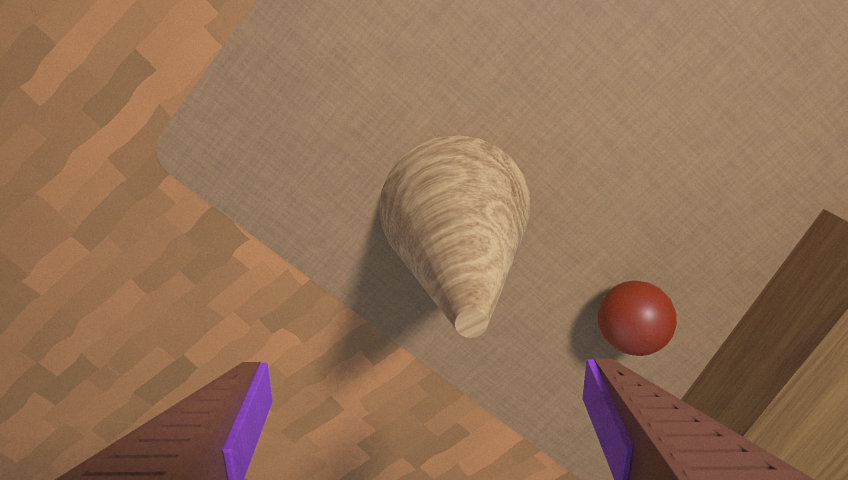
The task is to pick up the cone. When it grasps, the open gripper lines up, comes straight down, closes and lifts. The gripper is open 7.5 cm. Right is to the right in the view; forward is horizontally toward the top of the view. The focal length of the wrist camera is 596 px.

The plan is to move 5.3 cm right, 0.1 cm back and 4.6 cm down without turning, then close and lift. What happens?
A finger hits the cone on the way in.

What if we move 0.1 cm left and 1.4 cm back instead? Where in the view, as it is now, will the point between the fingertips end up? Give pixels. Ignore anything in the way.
(423, 425)

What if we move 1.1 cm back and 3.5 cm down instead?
(426, 341)

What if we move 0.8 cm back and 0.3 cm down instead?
(426, 398)
